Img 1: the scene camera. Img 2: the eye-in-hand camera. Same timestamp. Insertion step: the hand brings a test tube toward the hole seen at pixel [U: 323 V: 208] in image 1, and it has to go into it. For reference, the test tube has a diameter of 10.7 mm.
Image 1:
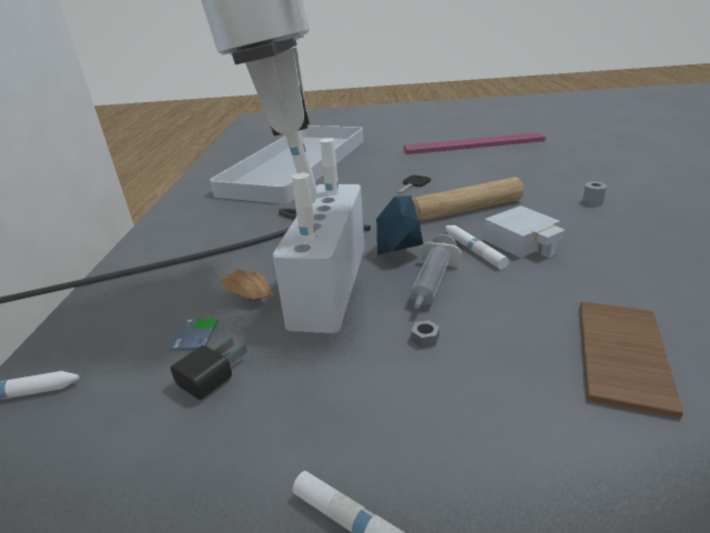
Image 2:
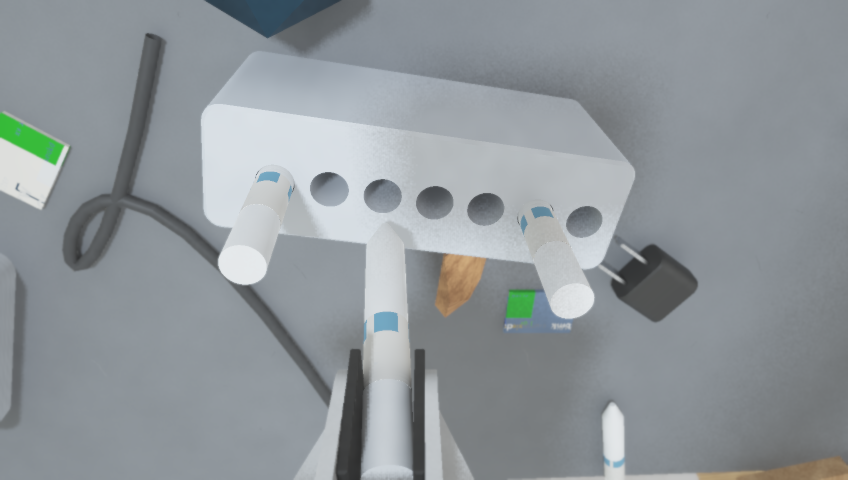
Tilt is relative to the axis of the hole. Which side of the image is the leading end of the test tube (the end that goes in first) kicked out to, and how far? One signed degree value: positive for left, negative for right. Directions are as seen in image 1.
-9°

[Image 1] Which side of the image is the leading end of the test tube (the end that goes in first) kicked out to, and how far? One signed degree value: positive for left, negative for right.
-9°

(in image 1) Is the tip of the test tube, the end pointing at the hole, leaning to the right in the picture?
Yes

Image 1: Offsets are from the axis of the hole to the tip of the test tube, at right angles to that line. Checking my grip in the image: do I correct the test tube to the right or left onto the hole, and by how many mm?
Right, 7 mm

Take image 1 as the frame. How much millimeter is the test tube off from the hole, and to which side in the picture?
7 mm to the left
